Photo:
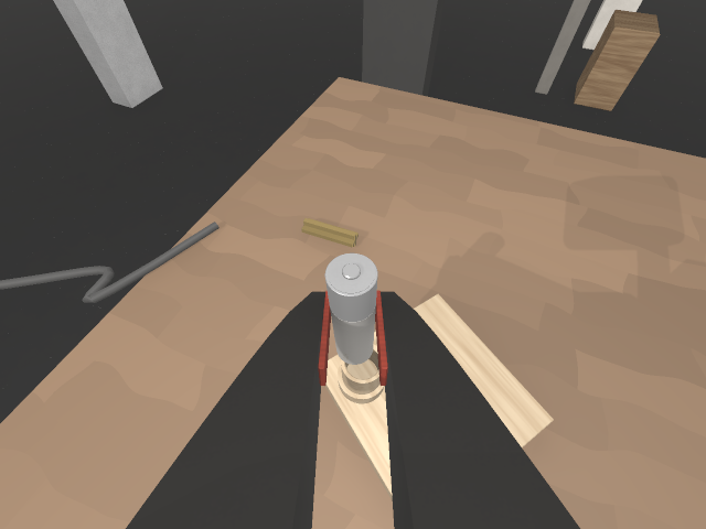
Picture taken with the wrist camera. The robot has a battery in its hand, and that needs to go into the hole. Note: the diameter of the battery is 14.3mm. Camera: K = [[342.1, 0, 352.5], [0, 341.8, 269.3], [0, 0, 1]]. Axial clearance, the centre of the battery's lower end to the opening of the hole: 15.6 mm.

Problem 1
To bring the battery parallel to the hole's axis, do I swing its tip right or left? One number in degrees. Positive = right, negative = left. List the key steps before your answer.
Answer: Tip at (354, 347)
50 mm back along its center line: (351, 272)
If it were straight, that would be at (355, 273)
The difference has a component of 4.3 px left
At about 3.71 px/mm, that's 4.3 / 3.71 = 1.2 mm
Its tail end leans asin(1.2 / 50) = 1° that way, so its tip points right
Answer: -1
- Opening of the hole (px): (362, 361)
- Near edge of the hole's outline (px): (362, 378)
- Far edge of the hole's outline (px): (363, 344)
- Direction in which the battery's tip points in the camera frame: [0.02, 0.58, 0.81]
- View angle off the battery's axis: 23 degrees
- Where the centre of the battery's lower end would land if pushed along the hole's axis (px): (354, 361)
